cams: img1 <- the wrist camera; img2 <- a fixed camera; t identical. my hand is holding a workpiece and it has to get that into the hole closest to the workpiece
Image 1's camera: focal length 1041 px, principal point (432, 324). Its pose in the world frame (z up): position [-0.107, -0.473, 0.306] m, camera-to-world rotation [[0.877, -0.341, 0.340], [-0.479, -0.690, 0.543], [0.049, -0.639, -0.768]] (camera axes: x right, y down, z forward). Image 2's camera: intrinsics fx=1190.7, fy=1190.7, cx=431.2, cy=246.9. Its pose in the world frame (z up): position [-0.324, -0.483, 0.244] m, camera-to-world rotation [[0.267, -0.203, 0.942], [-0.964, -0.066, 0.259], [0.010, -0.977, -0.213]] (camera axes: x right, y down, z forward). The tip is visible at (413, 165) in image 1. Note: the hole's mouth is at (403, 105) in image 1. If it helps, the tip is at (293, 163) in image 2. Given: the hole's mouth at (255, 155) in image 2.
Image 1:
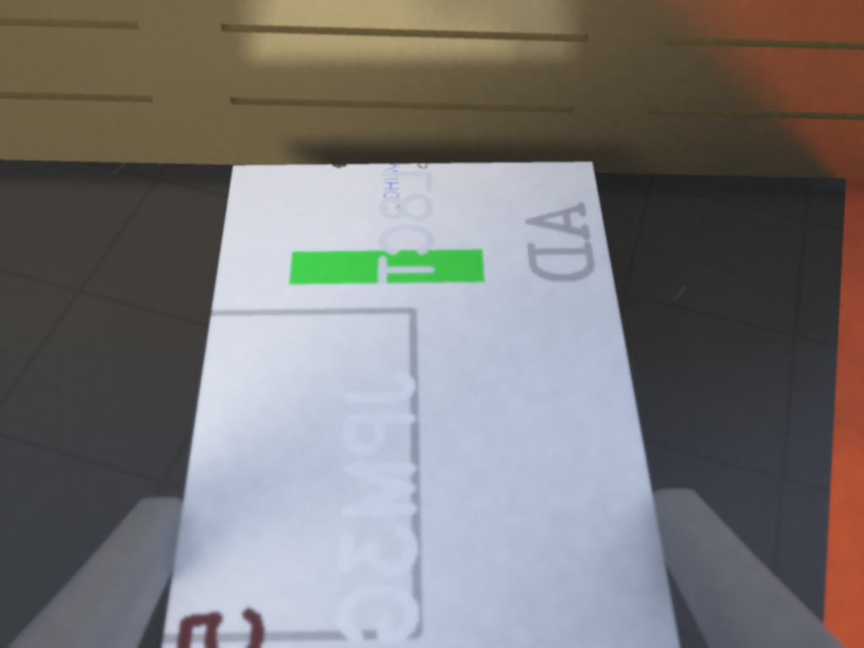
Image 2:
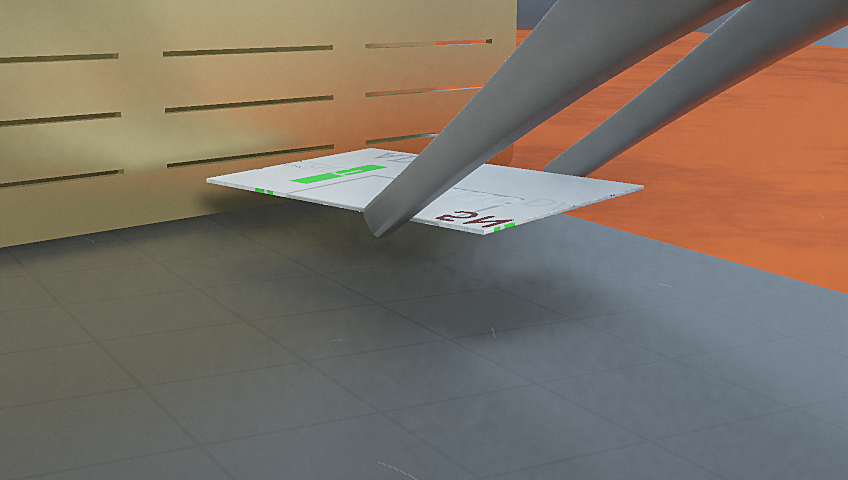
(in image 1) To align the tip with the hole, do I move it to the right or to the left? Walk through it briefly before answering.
Tip at (413, 165), hole at (403, 105)
Gap along the axis ≈ 13.2 mm
Pushed straight in, it lands at (412, 109)
Its miss has a component of 8.7 px to the right
Scale that way ≈ 6.3 px/mm
Offset = 8.7 / 6.3 = 1.4 mm
Answer: left

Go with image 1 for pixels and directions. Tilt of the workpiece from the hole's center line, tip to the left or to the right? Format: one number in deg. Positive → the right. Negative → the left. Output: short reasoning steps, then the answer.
Tip at (413, 165)
50 mm back along its center line: (417, 444)
If it were straight, that would be at (417, 444)
The difference has a component of 0.0 px to the left
At about 8.31 px/mm, that's 0.0 / 8.31 = 0.0 mm
Its back end leans asin(0.0 / 50) = 0° that way
Answer: 0

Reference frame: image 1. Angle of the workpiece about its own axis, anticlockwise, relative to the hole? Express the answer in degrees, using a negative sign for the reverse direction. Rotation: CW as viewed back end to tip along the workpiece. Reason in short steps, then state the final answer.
Across its tip, its midline runs from (243, 166) to (582, 163)
Matched to the hole, that would run from (242, 161) to (581, 168)
So it's rolled about 2° anticlockwise
Answer: 2

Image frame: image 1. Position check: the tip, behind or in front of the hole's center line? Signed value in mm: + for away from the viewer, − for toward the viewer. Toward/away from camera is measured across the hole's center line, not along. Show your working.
Image 1: tip at (413, 165), hole at (403, 105)
Image 2: tip at (293, 163), hole at (255, 155)
Let g be the gap along the axis, d the offset away from image 1's camera, and s the offset to the right in image 1
s ≈ 1.4 mm
In image 1 it looks 8.9 mm out along the axis: 0.62 g + 0.78 d - 0.01 s = 8.9
In image 2 it looks 0.5 mm across the axis (down is positive): 0.97 d - 0.26 s = 0.5
Solving: g = 13.3 mm, d = 0.9 mm
Answer: 0.9
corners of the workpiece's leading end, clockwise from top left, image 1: (242, 164), (582, 161), (582, 165), (243, 169)
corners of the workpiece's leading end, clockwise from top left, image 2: (210, 177), (366, 148), (366, 151), (211, 181)
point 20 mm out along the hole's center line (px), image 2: (307, 164)
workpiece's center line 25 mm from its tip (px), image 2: (362, 175)
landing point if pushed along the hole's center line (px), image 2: (260, 158)
